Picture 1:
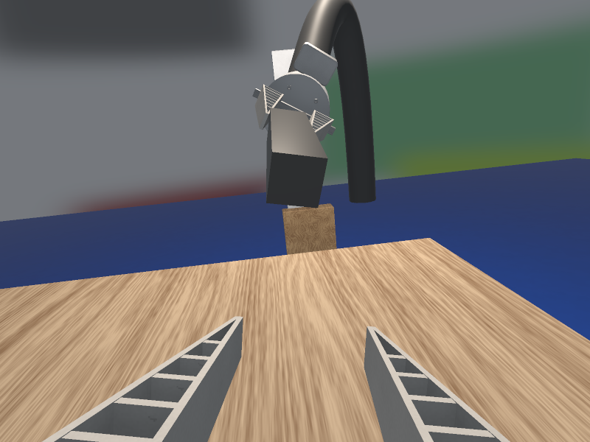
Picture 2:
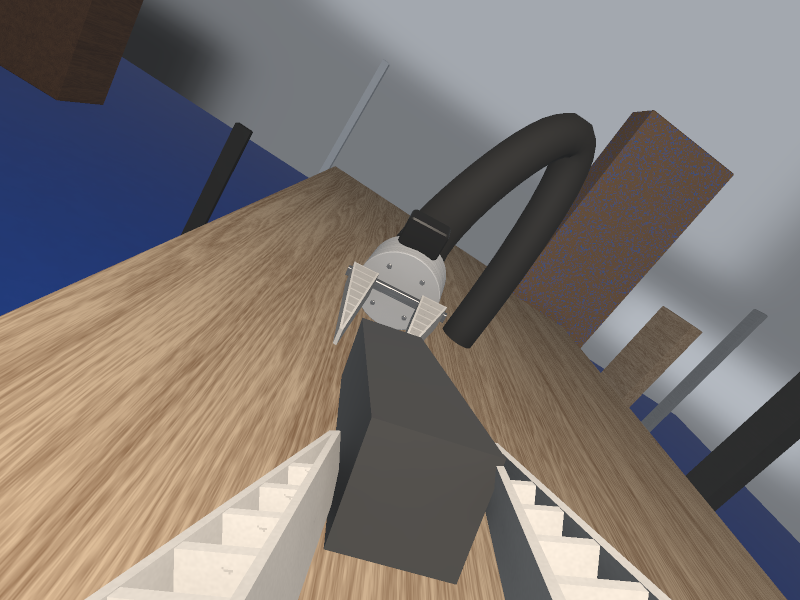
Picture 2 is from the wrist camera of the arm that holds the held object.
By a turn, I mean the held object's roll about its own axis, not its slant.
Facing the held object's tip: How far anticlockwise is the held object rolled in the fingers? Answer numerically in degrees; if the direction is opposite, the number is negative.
17
